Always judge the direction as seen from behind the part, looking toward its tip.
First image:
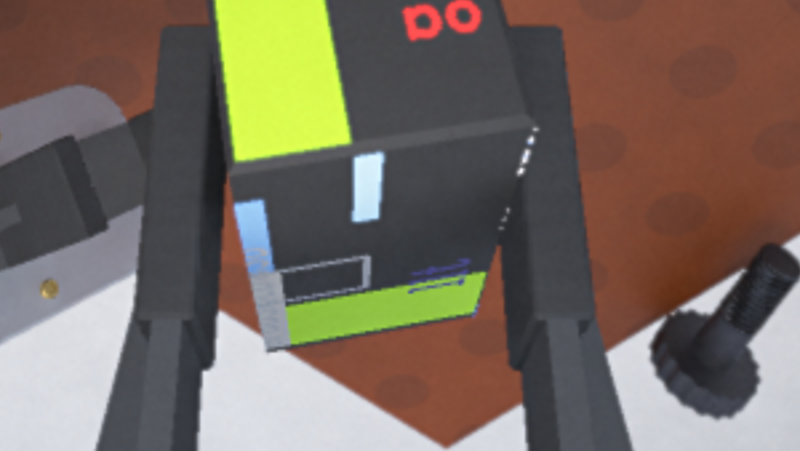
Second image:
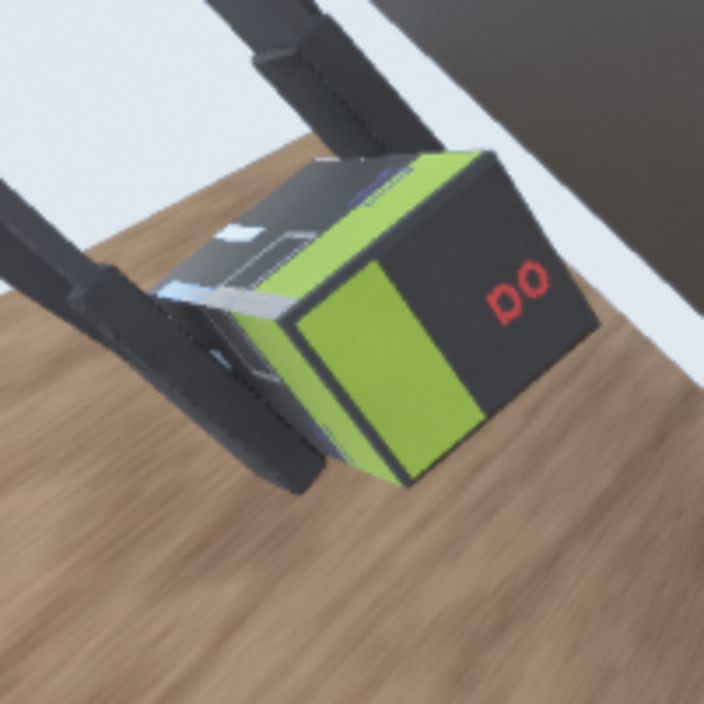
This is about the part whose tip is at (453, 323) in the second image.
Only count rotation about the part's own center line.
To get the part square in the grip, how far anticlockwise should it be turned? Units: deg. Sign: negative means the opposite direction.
-10
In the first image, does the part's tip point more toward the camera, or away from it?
away
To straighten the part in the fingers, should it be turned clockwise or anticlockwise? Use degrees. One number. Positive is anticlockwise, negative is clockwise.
-10
